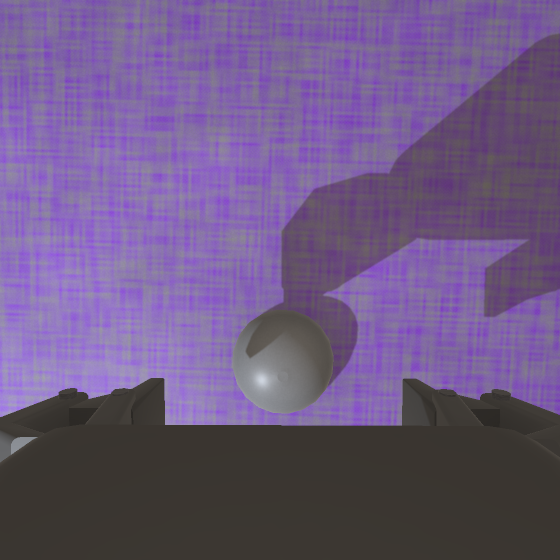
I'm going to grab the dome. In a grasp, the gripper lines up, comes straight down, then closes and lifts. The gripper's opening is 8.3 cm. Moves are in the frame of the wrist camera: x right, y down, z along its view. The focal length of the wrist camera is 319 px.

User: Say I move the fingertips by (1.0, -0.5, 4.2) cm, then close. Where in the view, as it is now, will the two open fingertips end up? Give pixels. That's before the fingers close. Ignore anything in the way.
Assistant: (216, 363) and (389, 363)

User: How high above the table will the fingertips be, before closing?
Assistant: 0.3 cm

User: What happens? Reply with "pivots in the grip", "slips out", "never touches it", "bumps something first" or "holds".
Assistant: holds
